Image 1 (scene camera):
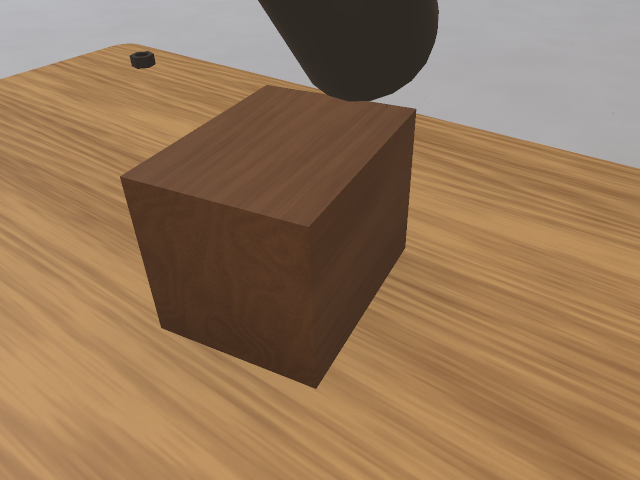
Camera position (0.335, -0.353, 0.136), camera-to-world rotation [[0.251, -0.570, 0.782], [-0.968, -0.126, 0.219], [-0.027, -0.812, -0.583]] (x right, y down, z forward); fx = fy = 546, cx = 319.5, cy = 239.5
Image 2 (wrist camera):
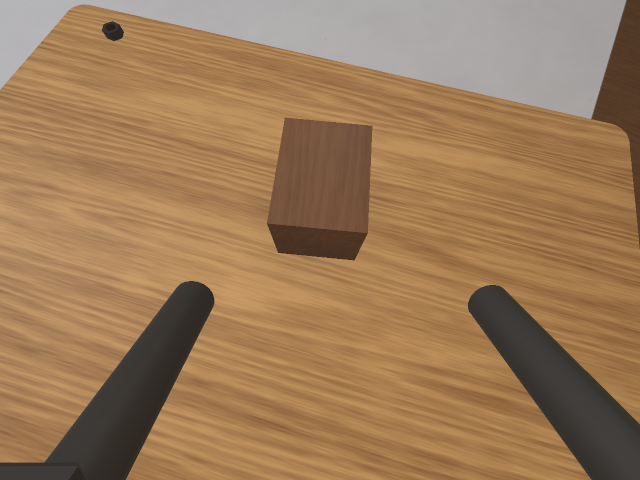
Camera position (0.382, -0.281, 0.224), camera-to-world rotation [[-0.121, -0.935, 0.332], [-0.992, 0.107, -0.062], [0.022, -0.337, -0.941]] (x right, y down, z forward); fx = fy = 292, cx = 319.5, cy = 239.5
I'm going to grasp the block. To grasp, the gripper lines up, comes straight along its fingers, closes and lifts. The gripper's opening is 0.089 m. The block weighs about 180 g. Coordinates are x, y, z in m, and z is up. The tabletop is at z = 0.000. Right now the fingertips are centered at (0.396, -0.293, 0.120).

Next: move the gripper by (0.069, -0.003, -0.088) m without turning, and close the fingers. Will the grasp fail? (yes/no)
no

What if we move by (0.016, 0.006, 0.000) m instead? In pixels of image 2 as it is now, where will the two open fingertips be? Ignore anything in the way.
(198, 255) and (439, 258)

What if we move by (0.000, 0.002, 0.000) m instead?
(210, 296) and (461, 299)

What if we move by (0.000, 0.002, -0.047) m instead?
(241, 311) and (417, 313)

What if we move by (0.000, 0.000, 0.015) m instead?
(199, 288) and (490, 292)

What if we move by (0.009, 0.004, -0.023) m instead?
(223, 284) and (426, 286)

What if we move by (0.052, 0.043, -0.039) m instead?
(155, 218) and (325, 221)

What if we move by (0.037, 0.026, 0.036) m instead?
(75, 153) and (400, 159)
